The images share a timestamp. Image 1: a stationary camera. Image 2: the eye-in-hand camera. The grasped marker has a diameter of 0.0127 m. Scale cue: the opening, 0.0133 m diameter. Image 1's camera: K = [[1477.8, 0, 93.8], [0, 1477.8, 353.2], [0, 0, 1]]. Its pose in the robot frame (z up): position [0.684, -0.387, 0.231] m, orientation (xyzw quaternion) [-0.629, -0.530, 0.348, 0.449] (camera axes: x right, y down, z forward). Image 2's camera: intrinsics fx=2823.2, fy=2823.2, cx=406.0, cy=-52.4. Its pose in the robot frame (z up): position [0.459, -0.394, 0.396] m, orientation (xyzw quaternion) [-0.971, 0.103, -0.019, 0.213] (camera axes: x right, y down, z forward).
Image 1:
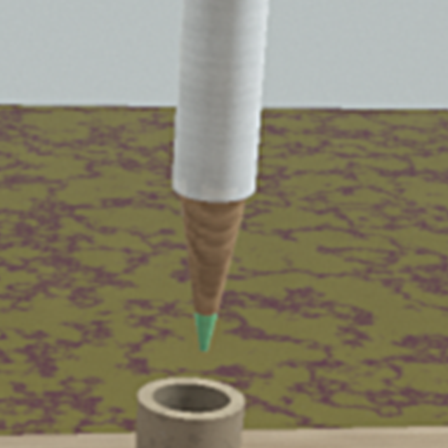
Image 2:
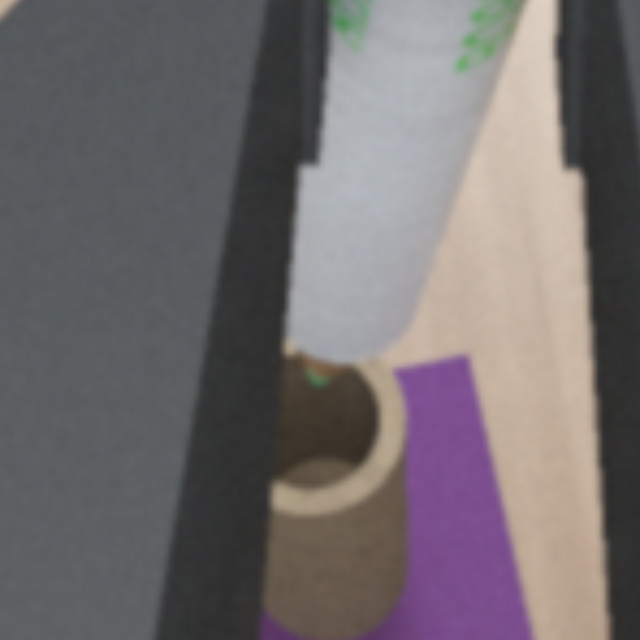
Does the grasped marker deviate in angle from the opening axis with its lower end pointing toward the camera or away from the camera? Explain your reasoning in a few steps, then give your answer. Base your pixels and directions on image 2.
Lower end at [319, 378]
50 mm back along its center line: [365, 203]
If it were straight, that would be at [296, 191]
The difference has a component of 19.5 px toward the camera
At about 12.64 px/mm, that's 19.5 / 12.64 = 1.5 mm
Its back end leans asin(1.5 / 50) = 2° that way, so its lower end points away from the camera
Answer: away

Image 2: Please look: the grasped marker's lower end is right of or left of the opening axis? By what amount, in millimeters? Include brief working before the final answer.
Lower end at [319, 378], opening at [310, 419]
Gap along the axis ≈ 9.1 mm
Pushed straight in, it lands at [322, 405]
Its miss has a component of 14.2 px right
Scale that way ≈ 10.69 px/mm
Offset = 14.2 / 10.69 = 1.3 mm
Answer: 1.3 mm right

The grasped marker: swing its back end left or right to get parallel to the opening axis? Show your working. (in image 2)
Lower end at [319, 378]
50 mm back along its center line: [365, 203]
If it were straight, that would be at [296, 191]
The difference has a component of 67.0 px right
At about 13.39 px/mm, that's 67.0 / 13.39 = 5.0 mm
Its back end leans asin(5.0 / 50) = 6° that way, so its lower end points left
Answer: left

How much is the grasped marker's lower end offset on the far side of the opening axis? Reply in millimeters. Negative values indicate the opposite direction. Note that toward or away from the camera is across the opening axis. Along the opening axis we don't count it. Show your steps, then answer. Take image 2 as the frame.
Image 2: lower end at [319, 378], opening at [310, 419]
Image 1: lower end at [203, 349], opening at [191, 397]
Let g be the gap along the axis, d the offset away from image 2's camera, and s the offset to the right in image 2
s ≈ 1.3 mm
In image 2 it looks 3.6 mm out along the axis: 0.26 g + 0.96 d - 0.01 s = 3.6
In image 1 it looks 8.0 mm out along the axis: 0.93 g + 0.08 d - 0.37 s = 8.0
Solving: g = 9.0 mm, d = 1.3 mm
Answer: 1.3

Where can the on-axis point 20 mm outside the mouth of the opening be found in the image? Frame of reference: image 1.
[198, 284]

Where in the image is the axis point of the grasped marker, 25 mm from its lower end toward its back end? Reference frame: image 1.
[212, 207]

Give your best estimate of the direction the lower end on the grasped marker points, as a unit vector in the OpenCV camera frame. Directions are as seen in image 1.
[-0.02, 0.89, 0.45]

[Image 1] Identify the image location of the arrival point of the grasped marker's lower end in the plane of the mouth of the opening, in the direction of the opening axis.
[200, 400]
